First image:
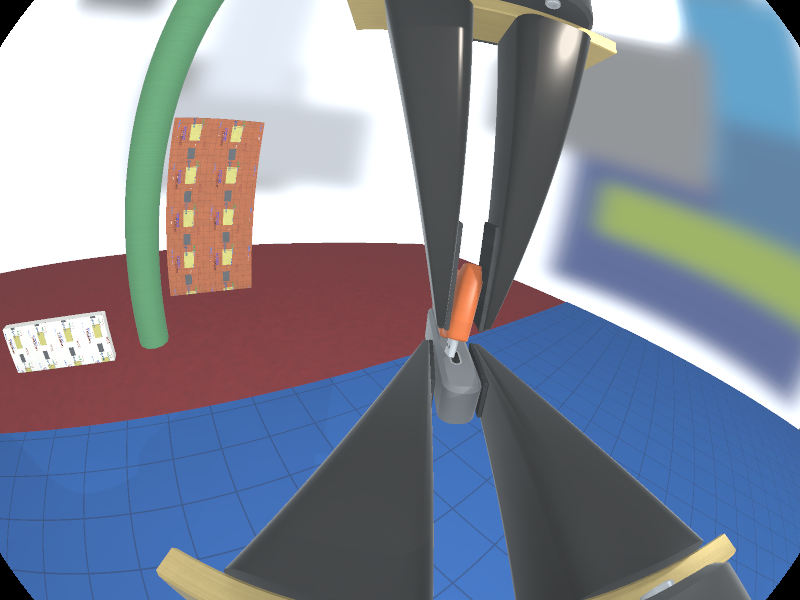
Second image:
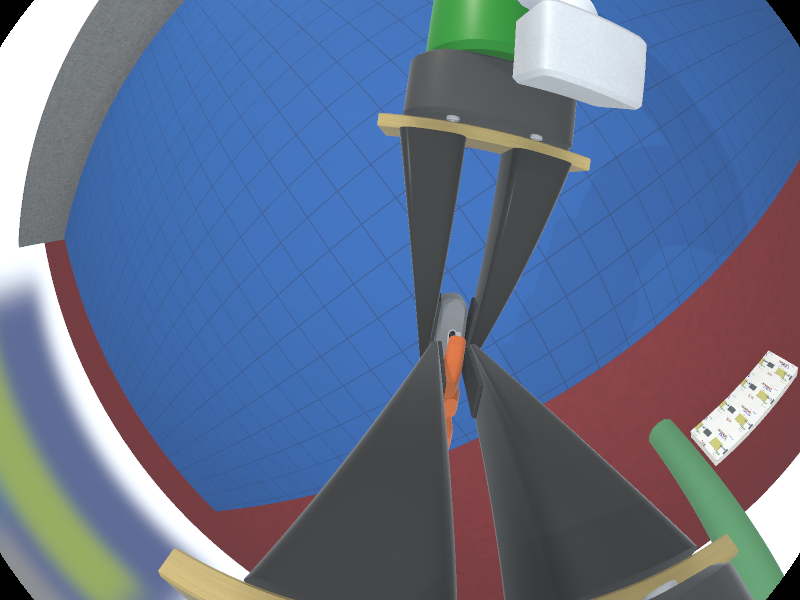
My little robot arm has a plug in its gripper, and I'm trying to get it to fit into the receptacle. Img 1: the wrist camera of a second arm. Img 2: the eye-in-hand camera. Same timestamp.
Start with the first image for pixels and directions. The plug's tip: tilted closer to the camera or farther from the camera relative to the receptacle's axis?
Closer
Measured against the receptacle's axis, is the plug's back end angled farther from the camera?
Yes
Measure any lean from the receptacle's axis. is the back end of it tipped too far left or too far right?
right
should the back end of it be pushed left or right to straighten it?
left
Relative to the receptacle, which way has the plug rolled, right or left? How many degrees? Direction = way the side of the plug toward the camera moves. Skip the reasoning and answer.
0°
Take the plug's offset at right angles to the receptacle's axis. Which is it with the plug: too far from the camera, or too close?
Too close to the camera, 2.0 mm.
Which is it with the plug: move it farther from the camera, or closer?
Move it farther from the camera, 2.0 mm.
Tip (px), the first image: (448, 354)
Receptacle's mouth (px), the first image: (454, 357)
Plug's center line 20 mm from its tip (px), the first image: (462, 303)
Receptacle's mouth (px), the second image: (451, 339)
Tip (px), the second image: (458, 338)
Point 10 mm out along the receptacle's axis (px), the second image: (453, 347)
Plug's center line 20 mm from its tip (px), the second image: (452, 365)
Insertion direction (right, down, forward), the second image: [0.09, -0.23, 0.97]
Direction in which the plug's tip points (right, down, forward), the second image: [0.27, -0.49, 0.83]
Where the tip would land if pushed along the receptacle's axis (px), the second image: (457, 337)
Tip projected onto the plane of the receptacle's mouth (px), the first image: (448, 358)
